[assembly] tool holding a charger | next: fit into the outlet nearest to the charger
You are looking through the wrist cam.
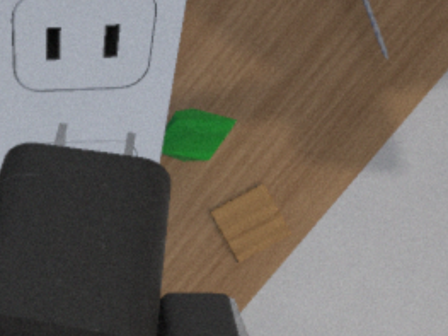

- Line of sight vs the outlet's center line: 31.2°
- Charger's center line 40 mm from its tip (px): x=60, y=303
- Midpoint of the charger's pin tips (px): x=95, y=140
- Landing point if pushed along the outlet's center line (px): x=84, y=46
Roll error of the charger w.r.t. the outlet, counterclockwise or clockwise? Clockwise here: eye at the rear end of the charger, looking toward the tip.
Clockwise
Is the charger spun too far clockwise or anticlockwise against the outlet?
clockwise
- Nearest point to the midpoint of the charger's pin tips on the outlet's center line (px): x=93, y=136
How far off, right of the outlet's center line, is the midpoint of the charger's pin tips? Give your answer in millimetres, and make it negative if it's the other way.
0
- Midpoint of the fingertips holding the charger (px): x=52, y=321
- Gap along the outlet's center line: 33 mm
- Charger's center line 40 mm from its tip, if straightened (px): x=116, y=307
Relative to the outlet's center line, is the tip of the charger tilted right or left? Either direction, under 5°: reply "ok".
Right
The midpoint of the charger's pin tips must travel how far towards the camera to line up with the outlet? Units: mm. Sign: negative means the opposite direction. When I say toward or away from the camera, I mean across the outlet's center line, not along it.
1
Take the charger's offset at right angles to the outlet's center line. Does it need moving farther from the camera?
No.
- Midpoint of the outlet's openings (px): x=82, y=42
